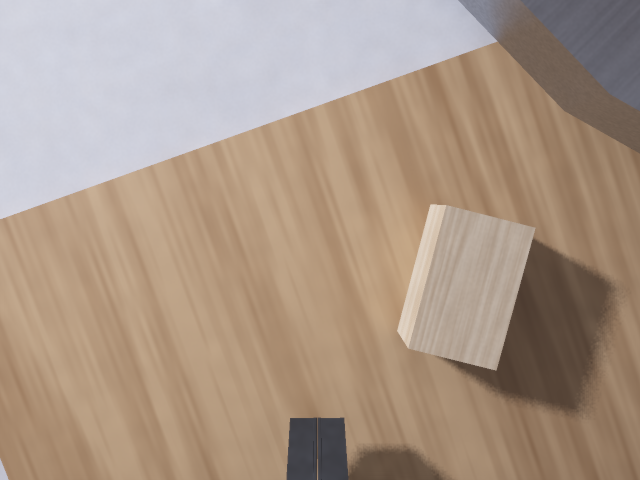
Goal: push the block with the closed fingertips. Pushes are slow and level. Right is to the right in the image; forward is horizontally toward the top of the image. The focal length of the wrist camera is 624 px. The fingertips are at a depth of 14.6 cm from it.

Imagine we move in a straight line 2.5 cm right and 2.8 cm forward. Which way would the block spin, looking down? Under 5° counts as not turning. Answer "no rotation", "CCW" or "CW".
no rotation

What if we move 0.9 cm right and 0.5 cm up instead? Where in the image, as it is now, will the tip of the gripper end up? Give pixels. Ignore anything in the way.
(357, 451)
